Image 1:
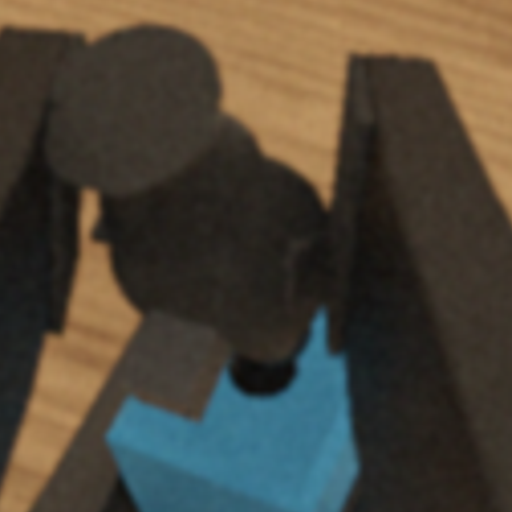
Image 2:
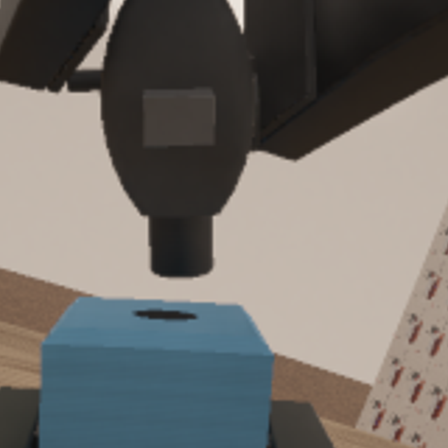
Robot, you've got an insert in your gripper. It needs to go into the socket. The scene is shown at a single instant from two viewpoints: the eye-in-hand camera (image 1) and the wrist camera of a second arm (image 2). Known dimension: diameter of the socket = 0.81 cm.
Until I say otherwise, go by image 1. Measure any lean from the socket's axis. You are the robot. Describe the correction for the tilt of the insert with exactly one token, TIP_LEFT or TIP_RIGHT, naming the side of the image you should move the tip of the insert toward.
TIP_LEFT
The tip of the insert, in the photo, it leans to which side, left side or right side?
right
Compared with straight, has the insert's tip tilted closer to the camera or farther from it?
Farther from the camera.
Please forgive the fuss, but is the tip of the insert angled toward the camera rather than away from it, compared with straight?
No
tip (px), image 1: (278, 333)
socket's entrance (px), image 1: (263, 366)
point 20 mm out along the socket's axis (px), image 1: (241, 268)
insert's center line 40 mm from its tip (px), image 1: (160, 153)
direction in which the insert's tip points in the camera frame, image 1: [0.27, 0.45, 0.85]
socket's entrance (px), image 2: (165, 314)
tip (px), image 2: (181, 269)
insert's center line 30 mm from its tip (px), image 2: (175, 23)
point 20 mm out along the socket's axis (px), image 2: (174, 150)
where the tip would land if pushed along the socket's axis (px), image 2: (179, 313)
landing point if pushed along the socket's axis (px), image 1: (283, 358)
